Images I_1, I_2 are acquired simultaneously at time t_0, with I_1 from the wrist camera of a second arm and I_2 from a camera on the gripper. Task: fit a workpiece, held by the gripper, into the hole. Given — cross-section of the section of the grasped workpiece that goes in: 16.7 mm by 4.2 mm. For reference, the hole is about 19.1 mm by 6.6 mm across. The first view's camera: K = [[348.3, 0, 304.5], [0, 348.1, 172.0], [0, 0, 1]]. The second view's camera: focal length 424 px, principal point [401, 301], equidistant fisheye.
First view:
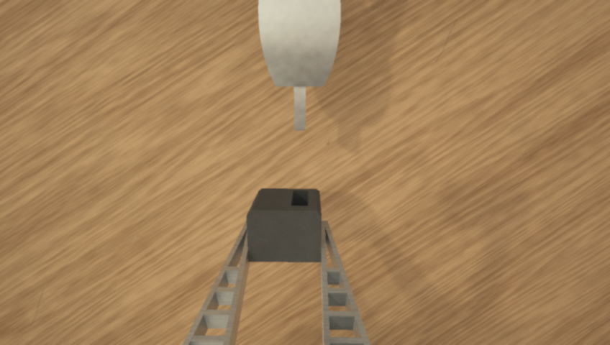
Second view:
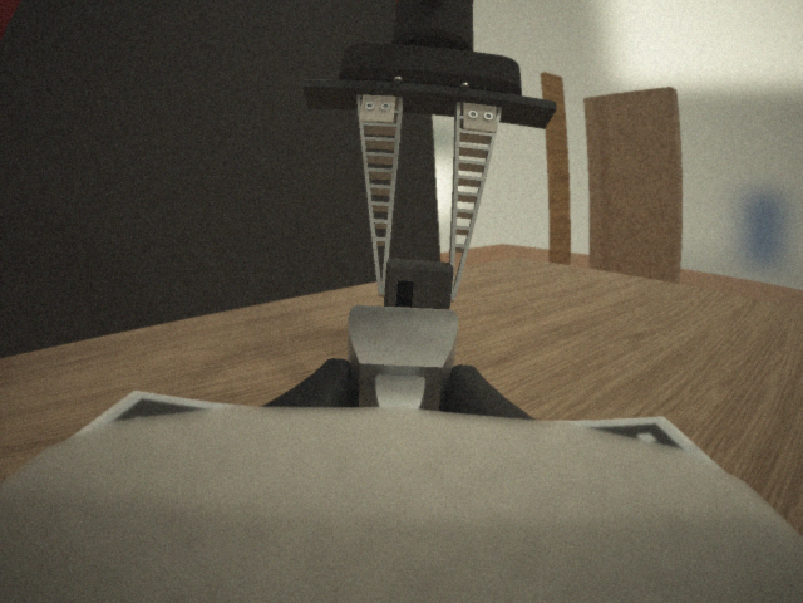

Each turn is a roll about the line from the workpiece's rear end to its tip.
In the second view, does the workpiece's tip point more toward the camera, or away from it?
Away
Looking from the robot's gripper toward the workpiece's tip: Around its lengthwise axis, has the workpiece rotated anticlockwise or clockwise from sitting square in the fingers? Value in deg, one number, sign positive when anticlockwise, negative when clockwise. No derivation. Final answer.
0
